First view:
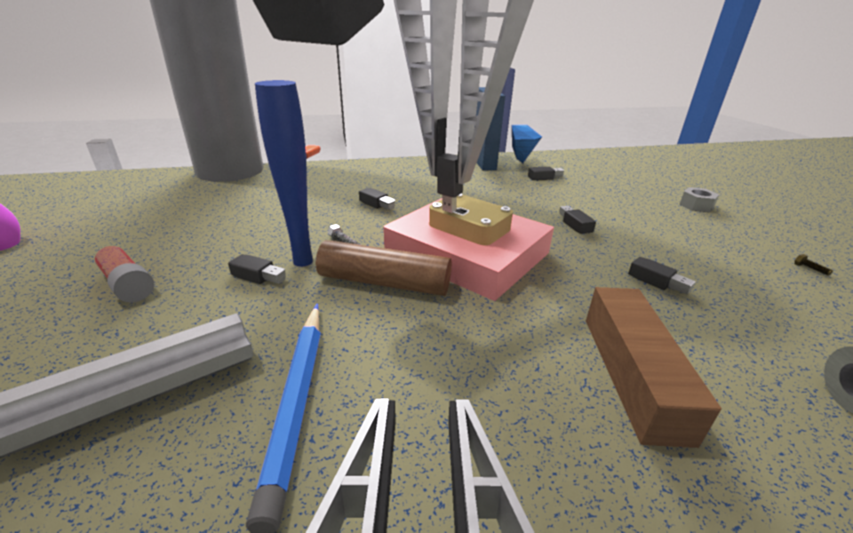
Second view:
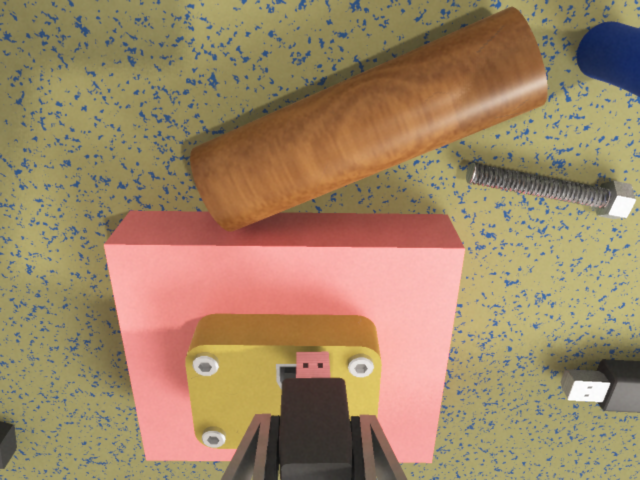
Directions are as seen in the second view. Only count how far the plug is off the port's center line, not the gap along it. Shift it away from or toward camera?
Away
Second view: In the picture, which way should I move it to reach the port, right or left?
left
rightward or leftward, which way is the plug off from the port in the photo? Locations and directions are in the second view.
rightward
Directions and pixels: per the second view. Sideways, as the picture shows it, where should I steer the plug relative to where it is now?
Further left
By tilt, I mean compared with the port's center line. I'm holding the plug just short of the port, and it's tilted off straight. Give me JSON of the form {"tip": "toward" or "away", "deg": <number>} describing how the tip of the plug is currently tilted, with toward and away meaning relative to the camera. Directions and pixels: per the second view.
{"tip": "away", "deg": 3}
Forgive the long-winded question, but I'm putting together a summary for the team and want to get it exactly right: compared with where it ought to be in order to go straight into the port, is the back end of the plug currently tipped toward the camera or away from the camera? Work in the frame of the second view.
Toward
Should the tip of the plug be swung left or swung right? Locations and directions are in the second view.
It should be swung right.
